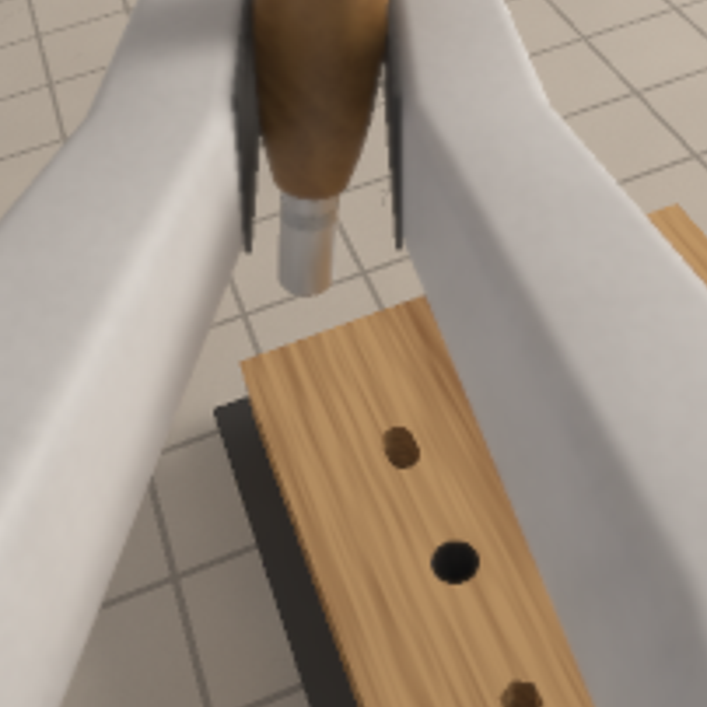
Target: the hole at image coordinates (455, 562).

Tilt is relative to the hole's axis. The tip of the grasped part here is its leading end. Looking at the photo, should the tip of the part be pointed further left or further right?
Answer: It should be pointed further right.
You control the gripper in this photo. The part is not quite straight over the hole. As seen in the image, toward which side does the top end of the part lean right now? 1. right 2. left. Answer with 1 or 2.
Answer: 1
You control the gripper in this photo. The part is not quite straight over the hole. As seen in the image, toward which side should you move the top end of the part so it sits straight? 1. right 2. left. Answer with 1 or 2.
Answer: 2
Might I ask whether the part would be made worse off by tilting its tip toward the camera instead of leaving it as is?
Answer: Yes
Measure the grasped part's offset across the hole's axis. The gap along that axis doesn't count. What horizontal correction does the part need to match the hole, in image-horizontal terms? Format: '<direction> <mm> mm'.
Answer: right 10 mm
